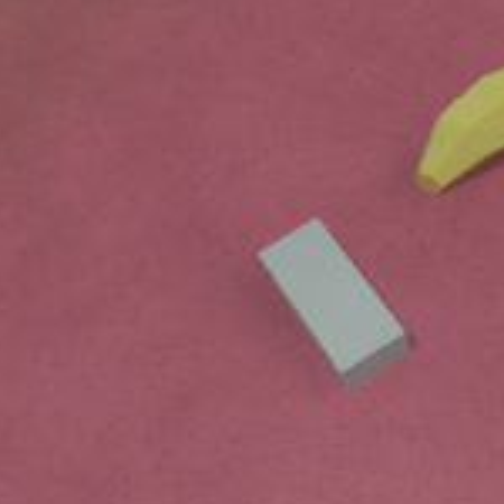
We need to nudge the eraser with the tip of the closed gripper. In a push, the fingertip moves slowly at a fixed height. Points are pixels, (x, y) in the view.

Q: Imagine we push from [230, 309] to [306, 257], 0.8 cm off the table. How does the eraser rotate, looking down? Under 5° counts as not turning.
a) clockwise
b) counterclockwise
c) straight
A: a
